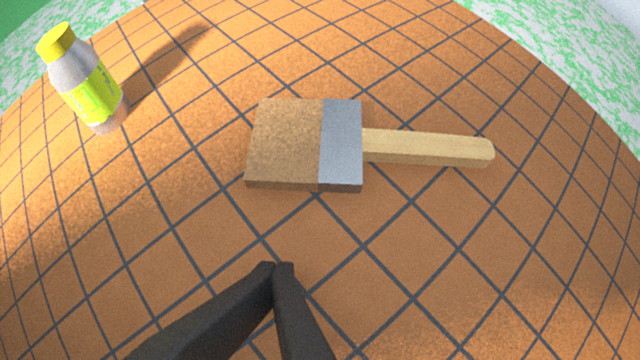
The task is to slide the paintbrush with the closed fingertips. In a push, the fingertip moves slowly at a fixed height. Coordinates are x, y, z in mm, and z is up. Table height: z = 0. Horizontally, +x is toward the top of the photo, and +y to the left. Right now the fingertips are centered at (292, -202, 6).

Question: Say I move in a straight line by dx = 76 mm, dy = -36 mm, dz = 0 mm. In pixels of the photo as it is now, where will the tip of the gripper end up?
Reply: (339, 158)

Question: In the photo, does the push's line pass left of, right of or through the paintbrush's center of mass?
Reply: Through it

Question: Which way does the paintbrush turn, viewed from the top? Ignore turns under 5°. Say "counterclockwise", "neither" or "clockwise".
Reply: neither
